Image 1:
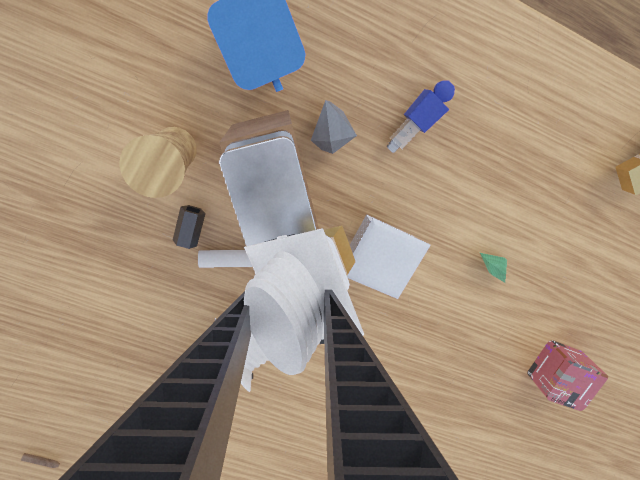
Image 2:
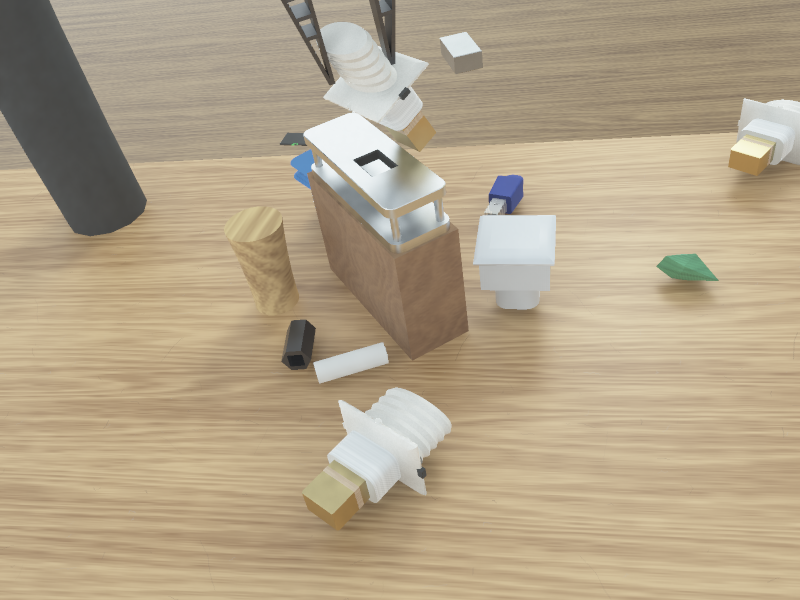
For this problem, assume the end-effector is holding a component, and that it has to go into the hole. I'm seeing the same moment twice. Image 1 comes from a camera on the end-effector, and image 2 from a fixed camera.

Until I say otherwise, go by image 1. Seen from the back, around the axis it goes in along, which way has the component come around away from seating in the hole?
Counterclockwise

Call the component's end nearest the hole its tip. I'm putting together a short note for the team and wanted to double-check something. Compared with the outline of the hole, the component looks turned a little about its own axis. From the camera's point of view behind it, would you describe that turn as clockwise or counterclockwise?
Counterclockwise

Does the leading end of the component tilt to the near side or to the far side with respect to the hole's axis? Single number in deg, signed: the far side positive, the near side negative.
-1

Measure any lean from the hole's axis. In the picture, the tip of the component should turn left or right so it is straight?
left

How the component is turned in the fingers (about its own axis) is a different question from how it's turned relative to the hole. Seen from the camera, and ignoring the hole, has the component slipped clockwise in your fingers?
No

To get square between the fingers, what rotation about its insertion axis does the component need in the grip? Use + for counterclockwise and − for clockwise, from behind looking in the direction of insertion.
-24°

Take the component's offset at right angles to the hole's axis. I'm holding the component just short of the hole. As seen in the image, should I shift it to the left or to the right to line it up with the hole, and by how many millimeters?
To the left, 29.7 mm

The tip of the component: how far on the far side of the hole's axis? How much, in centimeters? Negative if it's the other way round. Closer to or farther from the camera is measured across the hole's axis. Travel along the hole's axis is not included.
-0.29

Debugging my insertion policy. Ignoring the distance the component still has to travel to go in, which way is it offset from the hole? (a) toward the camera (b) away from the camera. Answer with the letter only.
a

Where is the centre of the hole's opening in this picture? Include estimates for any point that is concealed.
[285, 257]

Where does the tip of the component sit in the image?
[337, 245]

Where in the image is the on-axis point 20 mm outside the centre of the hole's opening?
[285, 272]

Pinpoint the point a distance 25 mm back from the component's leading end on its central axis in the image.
[321, 266]

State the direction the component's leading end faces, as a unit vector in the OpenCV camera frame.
[0.35, -0.42, 0.84]

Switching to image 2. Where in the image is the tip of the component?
[416, 137]

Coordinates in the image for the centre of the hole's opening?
[375, 162]

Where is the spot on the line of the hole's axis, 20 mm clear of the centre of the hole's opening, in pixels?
[369, 132]

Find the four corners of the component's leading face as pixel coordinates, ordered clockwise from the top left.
[413, 123], [435, 133], [420, 152], [398, 142]

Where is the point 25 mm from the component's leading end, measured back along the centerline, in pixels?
[395, 110]

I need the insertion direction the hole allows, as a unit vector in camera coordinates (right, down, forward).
[0.13, 0.74, 0.66]

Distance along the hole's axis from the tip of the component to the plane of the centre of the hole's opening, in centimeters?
0.41 cm

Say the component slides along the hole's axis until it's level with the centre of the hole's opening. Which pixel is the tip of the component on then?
[417, 143]

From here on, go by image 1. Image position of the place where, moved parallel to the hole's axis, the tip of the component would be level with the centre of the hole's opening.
[336, 243]

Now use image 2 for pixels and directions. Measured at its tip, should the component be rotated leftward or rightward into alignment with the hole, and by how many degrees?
Leftward, 24°

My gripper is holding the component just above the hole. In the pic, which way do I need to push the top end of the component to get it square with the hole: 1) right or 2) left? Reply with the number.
1
